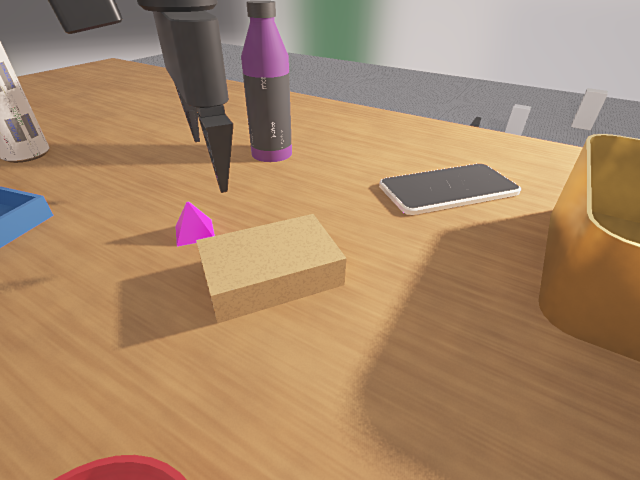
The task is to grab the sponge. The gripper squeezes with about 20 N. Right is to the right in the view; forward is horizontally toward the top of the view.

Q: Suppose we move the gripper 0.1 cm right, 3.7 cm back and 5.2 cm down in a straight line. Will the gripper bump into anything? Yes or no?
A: Yes
